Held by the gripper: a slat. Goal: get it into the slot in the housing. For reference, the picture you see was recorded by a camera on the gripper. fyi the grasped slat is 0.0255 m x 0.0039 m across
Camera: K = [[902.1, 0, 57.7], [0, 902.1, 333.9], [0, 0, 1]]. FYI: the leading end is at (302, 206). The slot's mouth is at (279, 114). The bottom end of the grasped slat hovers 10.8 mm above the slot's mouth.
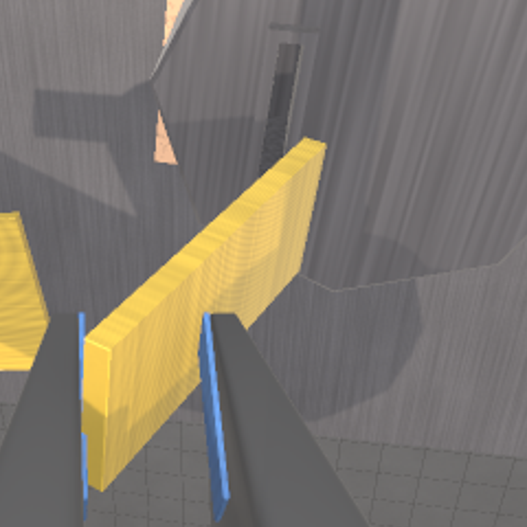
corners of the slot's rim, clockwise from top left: (279, 42), (304, 44), (279, 179), (257, 177)
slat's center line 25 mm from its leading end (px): (237, 272)
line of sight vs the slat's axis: 34°
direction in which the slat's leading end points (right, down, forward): [0.58, -0.51, 0.63]
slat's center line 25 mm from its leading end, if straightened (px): (295, 289)
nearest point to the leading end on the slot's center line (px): (275, 142)
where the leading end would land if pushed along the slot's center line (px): (305, 176)
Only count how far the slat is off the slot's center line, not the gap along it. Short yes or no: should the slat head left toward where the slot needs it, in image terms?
Yes
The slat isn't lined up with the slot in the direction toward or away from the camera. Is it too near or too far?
Too far
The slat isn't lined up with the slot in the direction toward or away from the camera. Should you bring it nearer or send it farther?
Nearer
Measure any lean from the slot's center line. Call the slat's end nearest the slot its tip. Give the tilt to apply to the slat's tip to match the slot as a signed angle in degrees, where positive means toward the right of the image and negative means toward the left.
-21°
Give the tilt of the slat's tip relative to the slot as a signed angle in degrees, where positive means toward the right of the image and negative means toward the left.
+21°
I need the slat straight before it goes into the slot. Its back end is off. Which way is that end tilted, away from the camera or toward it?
Toward the camera.
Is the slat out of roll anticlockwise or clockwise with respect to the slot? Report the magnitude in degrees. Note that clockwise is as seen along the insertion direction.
0°
